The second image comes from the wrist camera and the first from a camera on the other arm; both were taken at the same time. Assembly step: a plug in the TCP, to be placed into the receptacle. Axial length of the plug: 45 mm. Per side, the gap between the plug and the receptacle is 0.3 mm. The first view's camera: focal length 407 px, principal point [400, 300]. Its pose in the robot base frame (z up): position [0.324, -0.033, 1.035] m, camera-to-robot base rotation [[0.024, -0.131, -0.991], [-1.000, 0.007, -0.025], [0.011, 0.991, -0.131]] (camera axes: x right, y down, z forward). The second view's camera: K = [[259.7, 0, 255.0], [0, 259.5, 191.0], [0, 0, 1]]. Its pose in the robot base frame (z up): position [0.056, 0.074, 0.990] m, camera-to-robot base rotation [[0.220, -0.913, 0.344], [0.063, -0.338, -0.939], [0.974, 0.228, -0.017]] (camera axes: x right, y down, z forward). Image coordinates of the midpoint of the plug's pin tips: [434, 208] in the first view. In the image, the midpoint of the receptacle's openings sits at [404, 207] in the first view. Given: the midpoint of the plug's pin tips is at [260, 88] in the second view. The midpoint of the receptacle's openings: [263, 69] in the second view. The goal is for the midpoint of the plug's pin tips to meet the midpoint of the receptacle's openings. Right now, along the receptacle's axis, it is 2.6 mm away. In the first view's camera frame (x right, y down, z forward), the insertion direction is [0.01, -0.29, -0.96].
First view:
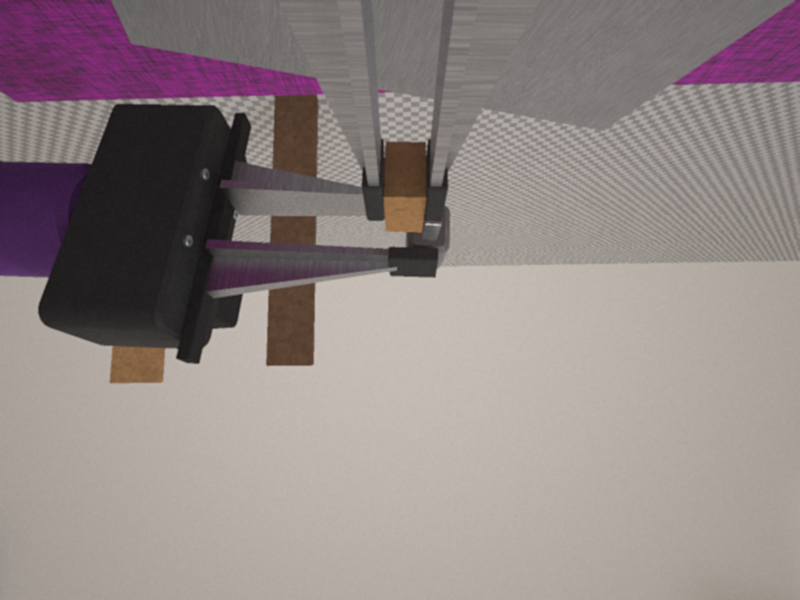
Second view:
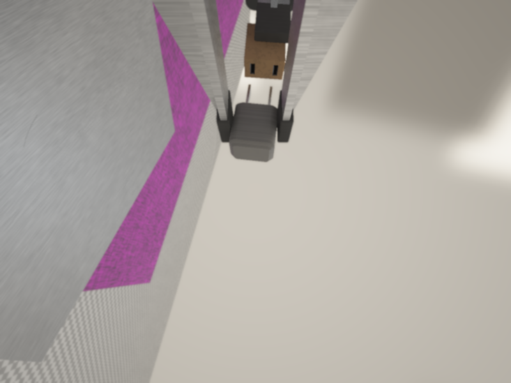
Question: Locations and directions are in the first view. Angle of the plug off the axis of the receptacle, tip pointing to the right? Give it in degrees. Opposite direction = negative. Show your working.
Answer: Tip at [434, 208]
30 mm back along its center line: [426, 236]
If it were straight, that would be at [428, 240]
The difference has a component of 2.3 px to the left
At about 2.1 px/mm, that's 2.3 / 2.1 = 1.1 mm
Its back end leans asin(1.1 / 30) = 2° that way, so its tip points to the right
Final answer: 2
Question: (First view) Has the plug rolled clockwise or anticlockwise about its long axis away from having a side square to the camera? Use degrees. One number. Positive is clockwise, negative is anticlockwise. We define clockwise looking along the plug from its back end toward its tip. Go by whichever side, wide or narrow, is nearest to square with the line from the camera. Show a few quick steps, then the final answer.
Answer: Across its tip, its midline runs from [426, 208] to [441, 209]
Square to the camera, that would run from [426, 206] to [441, 210]
So it's rolled about 12° clockwise
Final answer: 12
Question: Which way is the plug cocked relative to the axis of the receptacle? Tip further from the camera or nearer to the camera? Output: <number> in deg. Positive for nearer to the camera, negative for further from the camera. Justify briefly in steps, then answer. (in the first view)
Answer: Tip at [434, 208]
30 mm back along its center line: [426, 236]
If it were straight, that would be at [428, 240]
The difference has a component of 3.4 px further from the camera
At about 1.91 px/mm, that's 3.4 / 1.91 = 1.8 mm
Its back end leans asin(1.8 / 30) = 3° that way, so its tip points nearer to the camera
Final answer: 3
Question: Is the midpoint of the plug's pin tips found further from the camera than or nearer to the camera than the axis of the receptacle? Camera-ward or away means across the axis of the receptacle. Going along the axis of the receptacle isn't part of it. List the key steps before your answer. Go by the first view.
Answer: The first view: tip at [434, 208], receptacle at [404, 207]
The second view: tip at [260, 88], receptacle at [263, 69]
Let g be the gap along the axis, d the offset away from the first view's camera, and s the offset to the right in the first view
s ≈ 12.0 mm
In the first view it looks 0.1 mm out along the axis: 0.5 g - 0.87 d + 0.06 s = 0.1
In the second view it looks 10.3 mm out along the axis: 0.72 g + 0.05 d + 0.7 s = 10.3
Solving: g = 2.5 mm, d = 2.1 mm
Final answer: further
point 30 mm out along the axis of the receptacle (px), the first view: [403, 239]
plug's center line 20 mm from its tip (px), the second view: [256, 116]
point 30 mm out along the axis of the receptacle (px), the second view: [261, 115]
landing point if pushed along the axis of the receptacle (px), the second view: [260, 85]
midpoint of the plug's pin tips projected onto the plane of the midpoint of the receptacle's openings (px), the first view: [434, 205]
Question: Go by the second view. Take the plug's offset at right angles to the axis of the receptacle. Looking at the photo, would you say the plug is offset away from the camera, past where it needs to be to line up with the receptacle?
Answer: Yes
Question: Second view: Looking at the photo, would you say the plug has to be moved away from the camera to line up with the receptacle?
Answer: No
